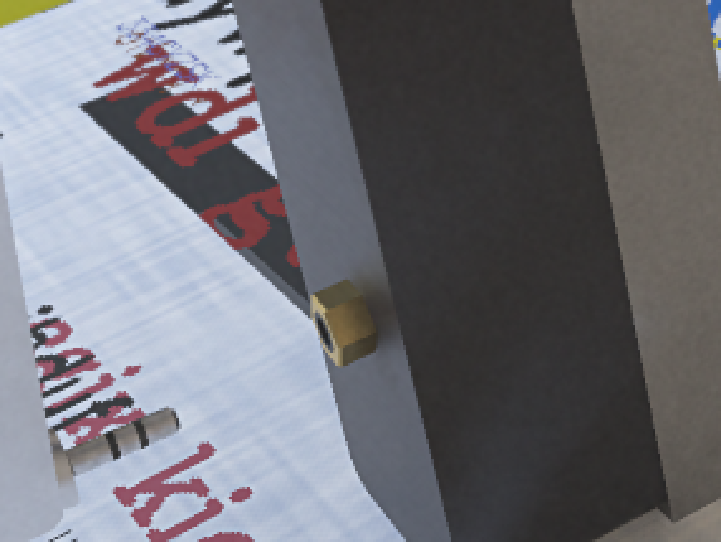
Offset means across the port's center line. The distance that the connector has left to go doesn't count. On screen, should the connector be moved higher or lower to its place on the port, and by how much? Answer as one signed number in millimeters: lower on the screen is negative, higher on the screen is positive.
+2.2 mm
